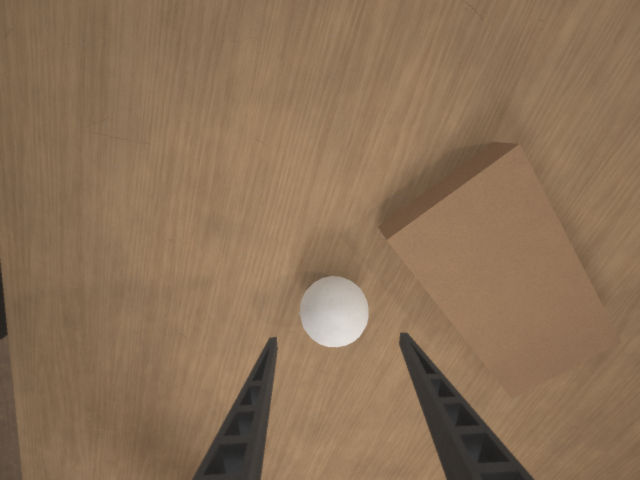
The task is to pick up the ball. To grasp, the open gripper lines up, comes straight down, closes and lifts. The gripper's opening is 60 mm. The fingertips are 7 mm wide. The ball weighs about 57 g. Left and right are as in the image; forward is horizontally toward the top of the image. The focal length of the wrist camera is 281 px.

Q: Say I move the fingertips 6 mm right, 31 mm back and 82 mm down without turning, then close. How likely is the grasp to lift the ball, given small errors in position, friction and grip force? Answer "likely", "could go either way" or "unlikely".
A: could go either way
